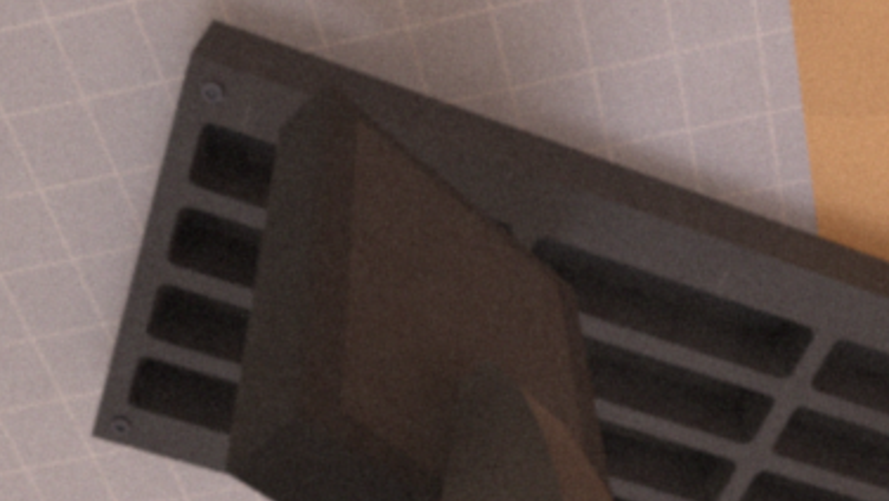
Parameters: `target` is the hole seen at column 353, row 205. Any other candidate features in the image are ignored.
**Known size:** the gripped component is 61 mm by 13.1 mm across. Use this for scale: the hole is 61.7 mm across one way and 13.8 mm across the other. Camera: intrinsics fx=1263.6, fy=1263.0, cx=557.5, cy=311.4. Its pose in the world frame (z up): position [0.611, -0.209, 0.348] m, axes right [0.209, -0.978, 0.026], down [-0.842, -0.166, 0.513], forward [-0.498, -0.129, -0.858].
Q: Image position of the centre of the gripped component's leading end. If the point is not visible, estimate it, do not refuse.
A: (435, 214)
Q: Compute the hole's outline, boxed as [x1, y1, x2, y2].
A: [185, 119, 516, 284]
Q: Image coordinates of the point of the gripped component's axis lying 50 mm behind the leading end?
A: (442, 399)
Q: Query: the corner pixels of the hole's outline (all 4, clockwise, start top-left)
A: (202, 119), (516, 226), (492, 284), (185, 183)
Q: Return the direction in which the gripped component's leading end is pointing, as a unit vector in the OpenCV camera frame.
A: [-0.10, -0.60, 0.80]
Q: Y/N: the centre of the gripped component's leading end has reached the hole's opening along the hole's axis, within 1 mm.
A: No
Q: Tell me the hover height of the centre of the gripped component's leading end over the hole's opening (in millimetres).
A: 19.5 mm
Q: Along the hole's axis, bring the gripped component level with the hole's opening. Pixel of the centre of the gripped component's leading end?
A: (441, 168)
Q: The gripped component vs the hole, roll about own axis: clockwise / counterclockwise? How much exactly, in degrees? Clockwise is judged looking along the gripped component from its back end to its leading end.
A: Clockwise, 25.6 degrees
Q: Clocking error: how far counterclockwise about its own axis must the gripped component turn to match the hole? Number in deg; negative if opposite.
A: +25.6
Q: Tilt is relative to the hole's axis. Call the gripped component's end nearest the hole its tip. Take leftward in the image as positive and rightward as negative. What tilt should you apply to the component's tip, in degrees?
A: -5.5°
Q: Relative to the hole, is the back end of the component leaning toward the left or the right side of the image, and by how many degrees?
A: Toward the right side, 5.5 degrees
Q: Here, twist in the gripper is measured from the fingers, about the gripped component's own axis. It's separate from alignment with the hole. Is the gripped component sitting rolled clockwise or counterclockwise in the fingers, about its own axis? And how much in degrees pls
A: Counterclockwise, 1.2 degrees
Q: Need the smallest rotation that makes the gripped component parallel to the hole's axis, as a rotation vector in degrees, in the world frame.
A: [-5, 5, 0]
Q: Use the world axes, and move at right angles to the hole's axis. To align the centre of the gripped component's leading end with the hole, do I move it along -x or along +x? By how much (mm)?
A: -x, 11.0 mm
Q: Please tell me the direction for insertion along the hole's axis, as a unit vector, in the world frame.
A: [0.00, 0.00, -1.00]
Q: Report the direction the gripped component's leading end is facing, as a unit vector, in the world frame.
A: [0.08, 0.09, -0.99]
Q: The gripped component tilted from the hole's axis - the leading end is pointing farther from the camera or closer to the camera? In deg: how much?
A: Closer, 4.7 degrees
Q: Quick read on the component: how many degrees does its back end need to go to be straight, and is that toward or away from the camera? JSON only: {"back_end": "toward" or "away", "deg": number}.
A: {"back_end": "toward", "deg": 4.7}
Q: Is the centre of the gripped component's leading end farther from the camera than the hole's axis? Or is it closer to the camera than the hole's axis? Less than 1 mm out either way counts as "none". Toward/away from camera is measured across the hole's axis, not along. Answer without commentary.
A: Closer
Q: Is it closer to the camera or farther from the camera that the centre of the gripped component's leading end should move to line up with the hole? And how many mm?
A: Farther, 11.4 mm
